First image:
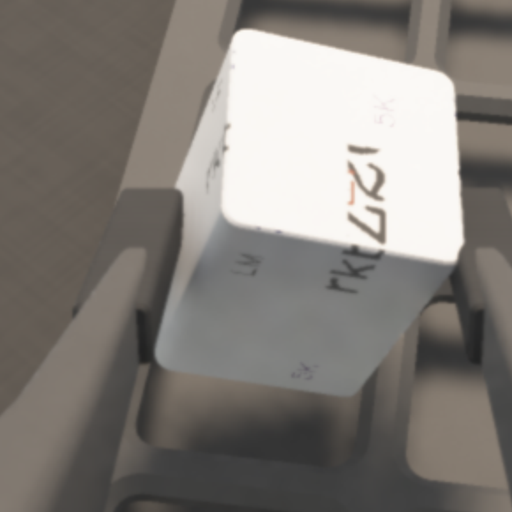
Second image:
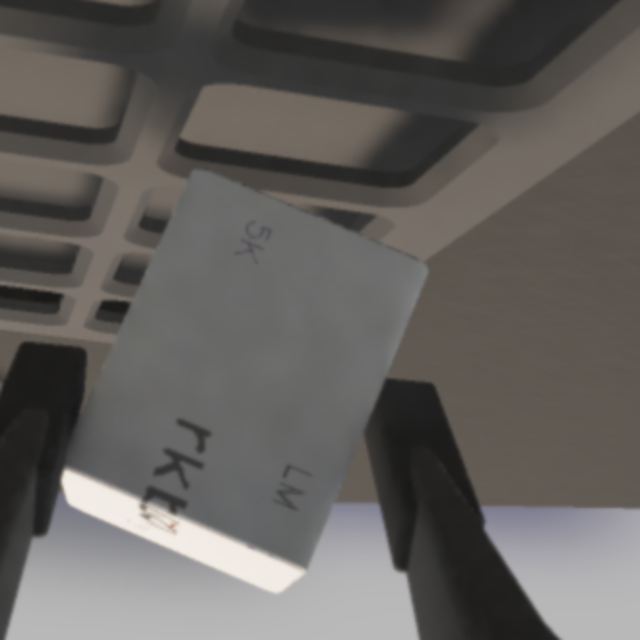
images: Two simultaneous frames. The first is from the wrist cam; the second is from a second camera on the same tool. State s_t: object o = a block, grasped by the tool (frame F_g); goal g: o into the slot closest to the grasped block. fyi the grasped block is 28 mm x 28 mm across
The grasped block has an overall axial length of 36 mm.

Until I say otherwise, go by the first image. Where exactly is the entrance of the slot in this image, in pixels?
(257, 354)
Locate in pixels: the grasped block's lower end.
(262, 292)
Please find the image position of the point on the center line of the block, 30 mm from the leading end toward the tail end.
(330, 171)
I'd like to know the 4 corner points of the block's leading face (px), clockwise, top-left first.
(170, 190), (358, 226), (359, 400), (153, 369)
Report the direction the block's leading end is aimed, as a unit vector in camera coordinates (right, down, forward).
[-0.30, 0.52, 0.80]
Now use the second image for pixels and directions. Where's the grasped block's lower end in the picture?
(297, 254)
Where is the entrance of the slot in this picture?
(317, 153)
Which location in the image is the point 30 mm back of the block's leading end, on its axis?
(197, 486)
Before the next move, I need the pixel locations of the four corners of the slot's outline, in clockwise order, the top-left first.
(210, 87), (491, 131), (403, 206), (168, 171)
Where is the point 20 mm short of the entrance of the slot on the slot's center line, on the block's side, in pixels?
(302, 321)
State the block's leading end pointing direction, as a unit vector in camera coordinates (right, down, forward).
[0.39, -0.89, 0.22]
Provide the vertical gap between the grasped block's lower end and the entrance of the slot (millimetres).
12 mm
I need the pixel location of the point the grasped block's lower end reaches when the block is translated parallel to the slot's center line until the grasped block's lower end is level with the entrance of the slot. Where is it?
(306, 159)
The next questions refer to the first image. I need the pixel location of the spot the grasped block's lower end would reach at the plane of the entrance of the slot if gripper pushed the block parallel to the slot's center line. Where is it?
(265, 338)
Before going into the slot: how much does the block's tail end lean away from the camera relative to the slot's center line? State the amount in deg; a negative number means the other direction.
-6
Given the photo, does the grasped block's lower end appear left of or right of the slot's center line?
right
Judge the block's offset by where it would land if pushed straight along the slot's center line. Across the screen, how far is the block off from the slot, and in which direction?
1 mm to the right
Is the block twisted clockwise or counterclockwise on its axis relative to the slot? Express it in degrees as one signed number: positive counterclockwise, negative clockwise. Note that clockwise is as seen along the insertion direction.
+8
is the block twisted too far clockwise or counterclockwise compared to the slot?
counterclockwise
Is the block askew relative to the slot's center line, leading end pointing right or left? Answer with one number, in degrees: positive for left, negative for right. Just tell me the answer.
+17
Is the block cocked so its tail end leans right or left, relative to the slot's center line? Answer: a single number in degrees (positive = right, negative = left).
+17
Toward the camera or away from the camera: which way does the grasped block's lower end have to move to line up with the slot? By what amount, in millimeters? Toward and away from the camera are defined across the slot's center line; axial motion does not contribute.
toward, 3 mm
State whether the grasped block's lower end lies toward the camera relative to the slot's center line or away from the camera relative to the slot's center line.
away
